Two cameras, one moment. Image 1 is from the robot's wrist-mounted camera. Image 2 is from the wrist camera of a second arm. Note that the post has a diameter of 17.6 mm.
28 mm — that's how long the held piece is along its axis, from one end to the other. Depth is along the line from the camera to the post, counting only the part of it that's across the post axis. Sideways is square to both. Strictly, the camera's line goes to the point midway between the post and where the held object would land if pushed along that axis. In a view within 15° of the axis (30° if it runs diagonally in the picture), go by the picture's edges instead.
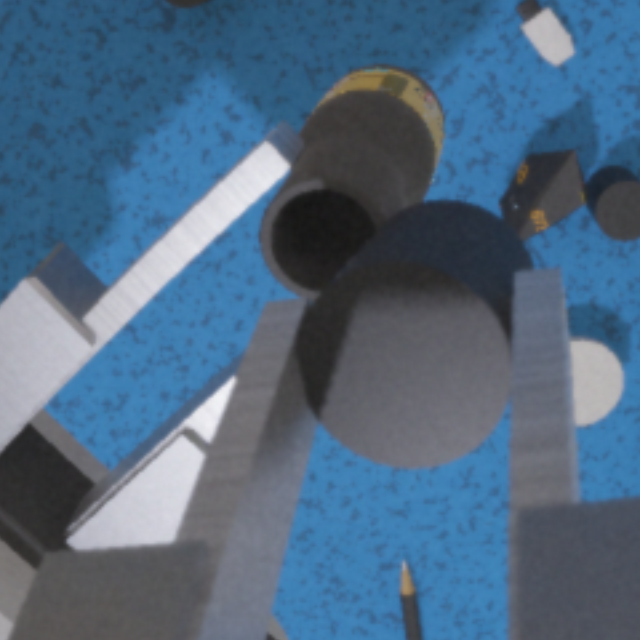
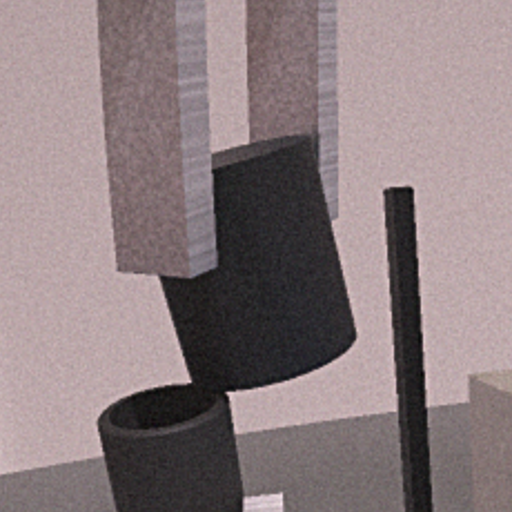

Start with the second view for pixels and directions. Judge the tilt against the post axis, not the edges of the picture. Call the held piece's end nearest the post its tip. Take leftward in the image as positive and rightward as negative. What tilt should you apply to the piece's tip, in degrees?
8°
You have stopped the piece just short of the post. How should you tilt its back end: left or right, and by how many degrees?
Right, 8°
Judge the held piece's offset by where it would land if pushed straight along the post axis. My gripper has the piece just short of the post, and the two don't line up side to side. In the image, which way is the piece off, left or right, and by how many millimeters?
Right, 16 mm
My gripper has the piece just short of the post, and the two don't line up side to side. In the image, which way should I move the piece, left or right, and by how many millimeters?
Left, 16 mm
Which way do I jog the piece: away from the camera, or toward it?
toward
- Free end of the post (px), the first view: x=323, y=242
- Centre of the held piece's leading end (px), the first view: x=447, y=287
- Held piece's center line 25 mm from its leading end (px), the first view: x=407, y=358
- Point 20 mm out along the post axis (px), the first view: x=292, y=307
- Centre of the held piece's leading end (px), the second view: x=273, y=355
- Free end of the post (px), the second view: x=162, y=406
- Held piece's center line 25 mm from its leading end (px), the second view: x=226, y=180
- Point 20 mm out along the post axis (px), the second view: x=137, y=256
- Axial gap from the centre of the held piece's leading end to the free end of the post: 2 mm
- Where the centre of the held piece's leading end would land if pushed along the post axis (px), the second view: x=275, y=370
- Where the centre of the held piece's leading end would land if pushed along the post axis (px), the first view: x=449, y=281
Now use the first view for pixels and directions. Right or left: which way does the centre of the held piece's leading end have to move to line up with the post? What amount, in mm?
Left, 17 mm
